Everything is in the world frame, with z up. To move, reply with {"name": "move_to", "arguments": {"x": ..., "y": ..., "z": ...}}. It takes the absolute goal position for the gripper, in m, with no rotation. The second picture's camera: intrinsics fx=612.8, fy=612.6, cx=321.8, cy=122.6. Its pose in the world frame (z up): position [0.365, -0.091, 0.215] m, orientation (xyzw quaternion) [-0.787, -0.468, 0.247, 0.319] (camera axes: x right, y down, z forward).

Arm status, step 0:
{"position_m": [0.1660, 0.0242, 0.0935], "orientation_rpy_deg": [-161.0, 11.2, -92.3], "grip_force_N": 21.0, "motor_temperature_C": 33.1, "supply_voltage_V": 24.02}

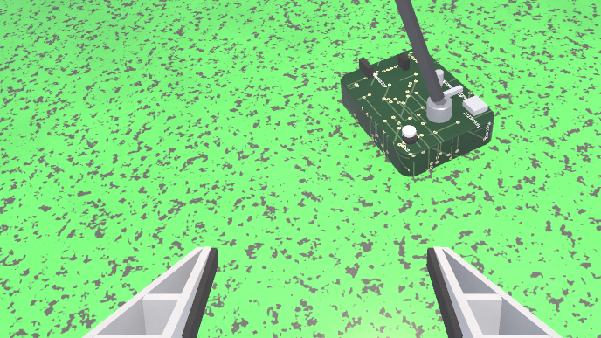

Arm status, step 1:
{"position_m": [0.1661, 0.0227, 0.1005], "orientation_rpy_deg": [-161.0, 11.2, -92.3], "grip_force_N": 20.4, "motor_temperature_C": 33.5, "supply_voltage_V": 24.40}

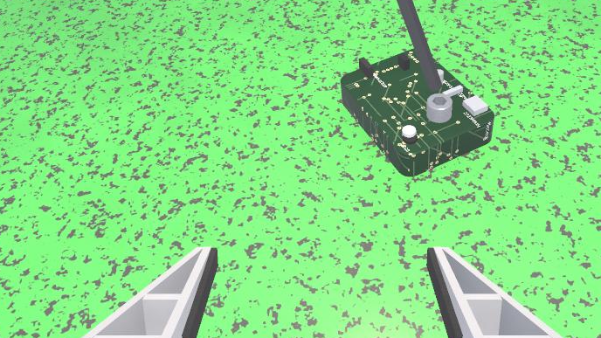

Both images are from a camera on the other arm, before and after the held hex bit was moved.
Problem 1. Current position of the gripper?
[0.1661, 0.0227, 0.1005]

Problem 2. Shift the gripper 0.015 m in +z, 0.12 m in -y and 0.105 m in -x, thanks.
{"name": "move_to", "arguments": {"x": 0.0611, "y": -0.0973, "z": 0.1155}}

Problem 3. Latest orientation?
[-161.0, 11.2, -92.3]
